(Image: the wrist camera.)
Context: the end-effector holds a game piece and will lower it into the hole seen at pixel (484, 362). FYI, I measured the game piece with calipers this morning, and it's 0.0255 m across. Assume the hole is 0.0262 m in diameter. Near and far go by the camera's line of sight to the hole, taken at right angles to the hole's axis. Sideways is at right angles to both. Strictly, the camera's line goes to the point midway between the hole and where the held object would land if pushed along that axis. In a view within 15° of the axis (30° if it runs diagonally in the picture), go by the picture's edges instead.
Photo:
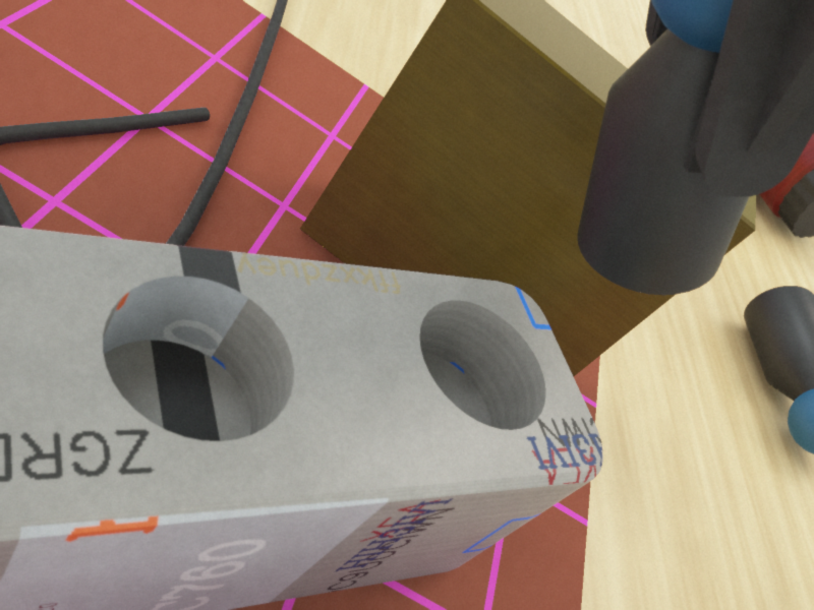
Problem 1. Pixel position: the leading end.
x=647, y=245
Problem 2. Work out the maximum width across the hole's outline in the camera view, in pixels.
153 px
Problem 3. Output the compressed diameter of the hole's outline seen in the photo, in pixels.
95 px
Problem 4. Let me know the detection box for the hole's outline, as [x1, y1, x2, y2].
[419, 300, 545, 429]
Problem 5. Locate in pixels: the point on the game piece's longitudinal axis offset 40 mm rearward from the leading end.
x=712, y=41
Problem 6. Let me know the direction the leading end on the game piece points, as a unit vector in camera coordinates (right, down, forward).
[0.00, 0.67, 0.74]
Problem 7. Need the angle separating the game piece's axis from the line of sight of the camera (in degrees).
49.1°
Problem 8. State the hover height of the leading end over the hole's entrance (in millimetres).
22.7 mm
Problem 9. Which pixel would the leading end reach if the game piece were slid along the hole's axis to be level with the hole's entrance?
x=567, y=316
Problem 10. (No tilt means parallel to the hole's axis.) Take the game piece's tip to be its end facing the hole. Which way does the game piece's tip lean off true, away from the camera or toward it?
Away
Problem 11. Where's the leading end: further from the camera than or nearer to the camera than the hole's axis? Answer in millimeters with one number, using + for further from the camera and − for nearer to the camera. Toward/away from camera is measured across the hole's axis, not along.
29.2
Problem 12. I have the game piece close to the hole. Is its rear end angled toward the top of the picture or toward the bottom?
Top
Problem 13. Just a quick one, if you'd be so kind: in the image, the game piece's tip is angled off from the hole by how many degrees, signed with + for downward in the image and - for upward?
+23.0°
